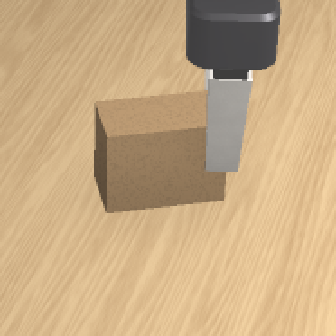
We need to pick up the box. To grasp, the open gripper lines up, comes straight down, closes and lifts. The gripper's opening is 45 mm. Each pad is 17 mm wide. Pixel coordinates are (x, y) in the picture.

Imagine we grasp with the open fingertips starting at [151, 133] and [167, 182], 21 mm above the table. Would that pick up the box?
Yes.
